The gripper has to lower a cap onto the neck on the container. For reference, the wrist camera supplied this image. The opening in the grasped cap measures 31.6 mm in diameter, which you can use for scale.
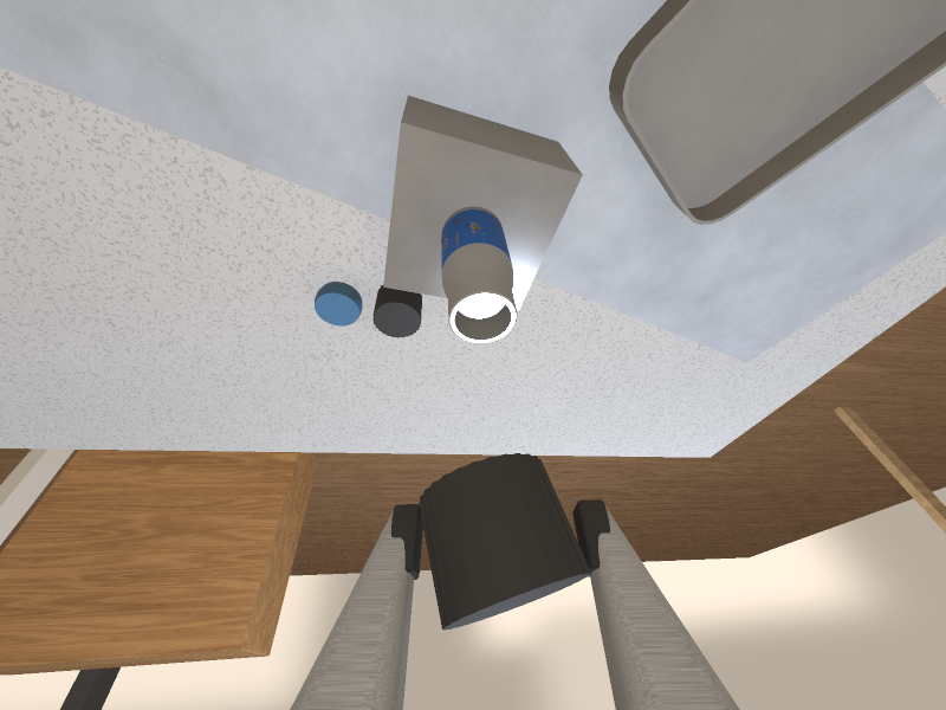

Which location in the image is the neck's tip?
(483, 319)

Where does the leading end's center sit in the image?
(482, 485)

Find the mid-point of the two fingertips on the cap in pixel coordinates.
(498, 508)

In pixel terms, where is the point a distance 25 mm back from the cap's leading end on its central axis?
(512, 583)

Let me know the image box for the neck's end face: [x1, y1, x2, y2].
[450, 293, 516, 343]

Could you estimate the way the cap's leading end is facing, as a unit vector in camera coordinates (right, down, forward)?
[-0.28, -0.73, 0.62]

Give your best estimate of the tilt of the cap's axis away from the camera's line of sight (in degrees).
71°

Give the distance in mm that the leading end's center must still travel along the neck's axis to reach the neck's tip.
73 mm

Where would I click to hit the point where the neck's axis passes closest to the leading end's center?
(504, 484)

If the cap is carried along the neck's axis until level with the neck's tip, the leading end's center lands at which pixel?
(468, 320)

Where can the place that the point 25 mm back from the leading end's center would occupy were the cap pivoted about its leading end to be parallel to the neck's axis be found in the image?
(491, 587)

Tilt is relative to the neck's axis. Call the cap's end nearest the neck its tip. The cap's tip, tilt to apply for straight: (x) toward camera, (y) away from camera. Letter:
y

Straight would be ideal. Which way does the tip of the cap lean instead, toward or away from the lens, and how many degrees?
Toward the lens, 3°

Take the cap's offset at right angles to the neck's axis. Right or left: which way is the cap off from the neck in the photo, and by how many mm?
Left, 6 mm

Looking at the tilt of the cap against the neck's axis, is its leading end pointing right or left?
left

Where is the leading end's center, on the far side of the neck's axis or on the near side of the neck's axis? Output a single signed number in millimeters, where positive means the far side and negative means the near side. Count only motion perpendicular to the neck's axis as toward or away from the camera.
-1
